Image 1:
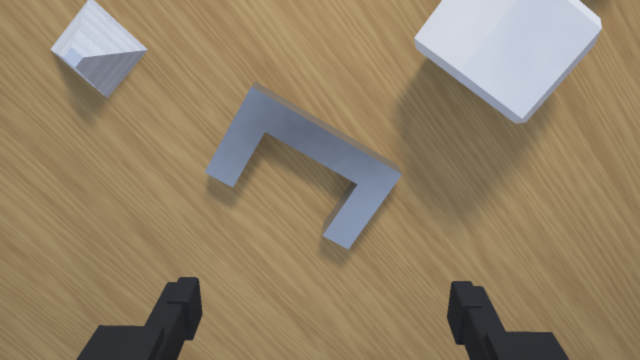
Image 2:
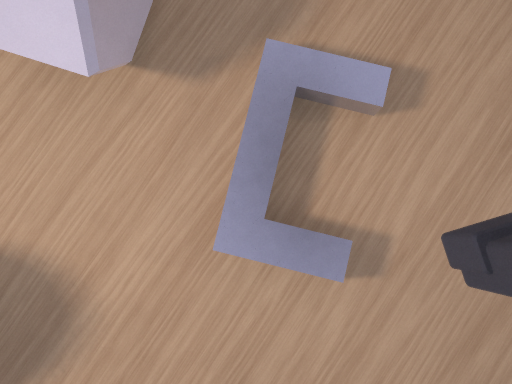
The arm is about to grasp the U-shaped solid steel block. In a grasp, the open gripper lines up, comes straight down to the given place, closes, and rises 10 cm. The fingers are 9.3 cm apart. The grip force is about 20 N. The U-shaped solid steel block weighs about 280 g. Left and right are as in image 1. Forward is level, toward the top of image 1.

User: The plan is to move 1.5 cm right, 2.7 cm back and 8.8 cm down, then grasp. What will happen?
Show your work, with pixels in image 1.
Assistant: Open fingertips: (270, 243) and (435, 245)
Their height above the table: 0.6 cm
Way in: clear.
The fingers overlap it by 0.8 cm from their tips.
They only catch its edge, so the first finger pushes it aside.
Answer: A finger catches its edge, and pushes it aside.
